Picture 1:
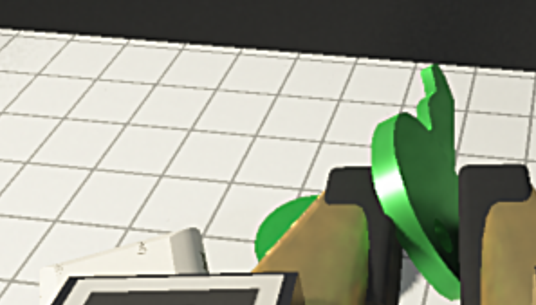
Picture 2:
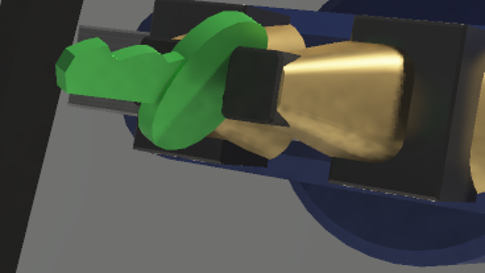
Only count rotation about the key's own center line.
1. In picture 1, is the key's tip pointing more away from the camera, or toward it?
away
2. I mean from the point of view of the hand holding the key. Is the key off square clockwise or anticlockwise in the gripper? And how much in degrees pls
anticlockwise, 28°
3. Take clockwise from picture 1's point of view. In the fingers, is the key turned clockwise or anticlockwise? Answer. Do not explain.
anticlockwise
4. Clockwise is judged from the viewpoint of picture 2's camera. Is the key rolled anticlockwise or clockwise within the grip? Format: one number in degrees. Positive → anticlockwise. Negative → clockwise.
-28
